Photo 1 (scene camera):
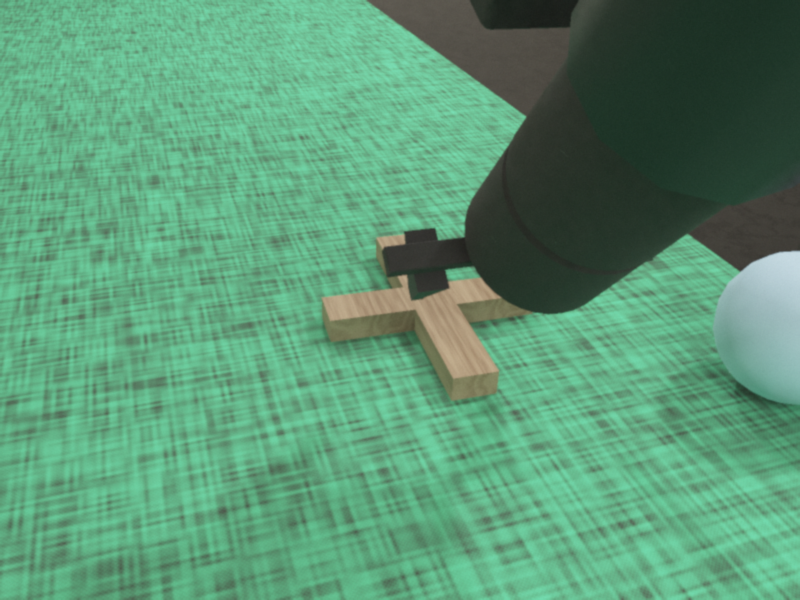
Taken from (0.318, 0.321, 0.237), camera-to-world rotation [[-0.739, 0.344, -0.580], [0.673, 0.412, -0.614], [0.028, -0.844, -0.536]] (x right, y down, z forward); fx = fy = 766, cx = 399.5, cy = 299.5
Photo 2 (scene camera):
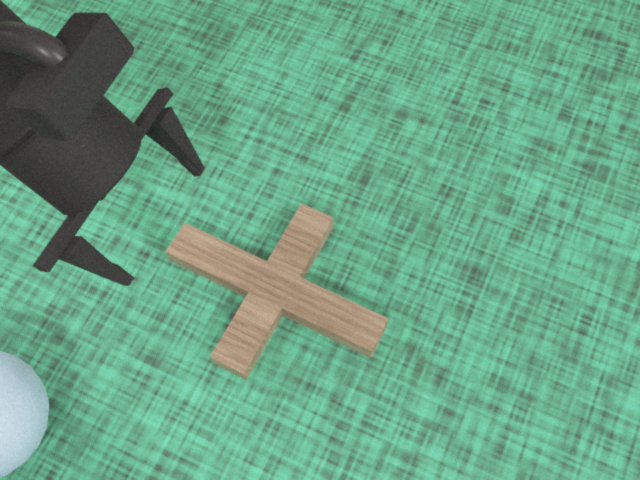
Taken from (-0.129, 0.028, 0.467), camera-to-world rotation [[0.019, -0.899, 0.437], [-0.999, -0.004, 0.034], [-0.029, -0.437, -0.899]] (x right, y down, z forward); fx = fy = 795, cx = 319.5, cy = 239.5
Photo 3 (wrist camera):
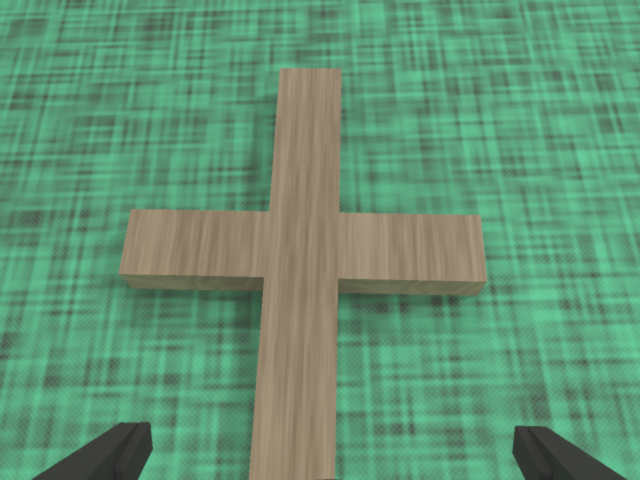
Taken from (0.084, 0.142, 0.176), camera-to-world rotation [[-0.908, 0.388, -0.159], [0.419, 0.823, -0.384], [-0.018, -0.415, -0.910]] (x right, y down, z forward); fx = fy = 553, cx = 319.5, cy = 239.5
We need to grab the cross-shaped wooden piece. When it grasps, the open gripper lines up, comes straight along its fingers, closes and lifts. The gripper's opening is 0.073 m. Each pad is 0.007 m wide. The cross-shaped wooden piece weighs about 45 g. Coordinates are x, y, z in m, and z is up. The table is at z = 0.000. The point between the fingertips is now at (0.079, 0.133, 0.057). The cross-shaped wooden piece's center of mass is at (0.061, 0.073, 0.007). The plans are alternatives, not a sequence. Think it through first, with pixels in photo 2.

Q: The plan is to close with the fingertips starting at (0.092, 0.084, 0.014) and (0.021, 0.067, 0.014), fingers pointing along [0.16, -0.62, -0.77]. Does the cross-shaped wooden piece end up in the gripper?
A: Open fingertips: (257, 240) and (281, 347)
Their height above the table: 0.014 m
Way in: clear.
The fingers overlap it by 0.003 m from their tips.
They meet a corner or a slope.
That's too steep for friction to hold.
Answer: No

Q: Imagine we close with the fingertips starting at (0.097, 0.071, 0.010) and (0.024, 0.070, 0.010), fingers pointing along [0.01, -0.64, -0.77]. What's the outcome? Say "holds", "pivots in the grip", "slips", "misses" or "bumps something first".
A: Open fingertips: (279, 234) and (277, 343)
Their height above the table: 0.010 m
Way in: a finger hits the cross-shaped wooden piece at (261, 343).
Answer: bumps something first

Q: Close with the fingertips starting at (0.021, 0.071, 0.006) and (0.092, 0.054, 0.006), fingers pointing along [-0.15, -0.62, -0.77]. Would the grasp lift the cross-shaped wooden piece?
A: Open fingertips: (274, 349) and (306, 244)
Their height above the table: 0.006 m
Way in: a finger hits the cross-shaped wooden piece at (291, 233).
Answer: No
